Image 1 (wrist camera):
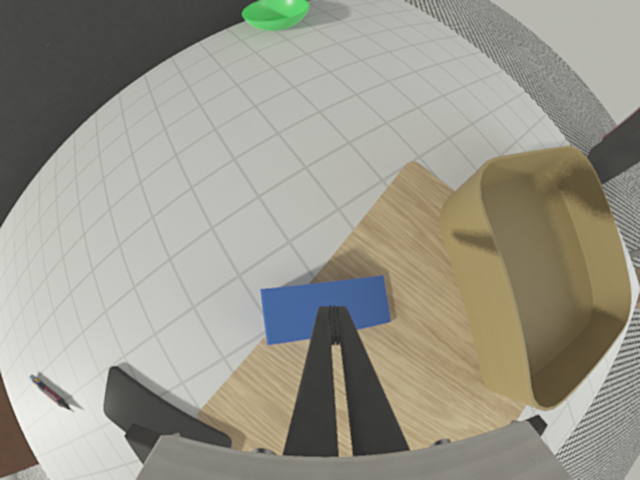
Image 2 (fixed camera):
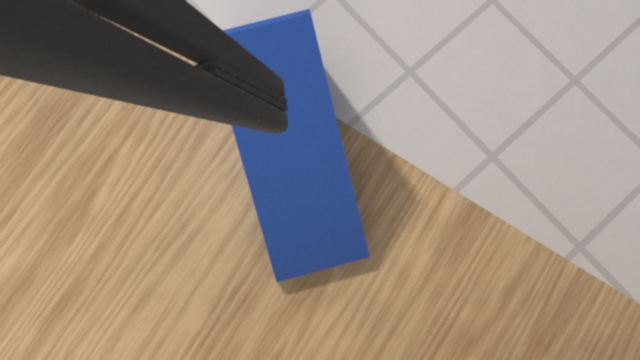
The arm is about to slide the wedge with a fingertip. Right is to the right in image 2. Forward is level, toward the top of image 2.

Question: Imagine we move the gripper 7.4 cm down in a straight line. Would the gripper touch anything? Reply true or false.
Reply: true
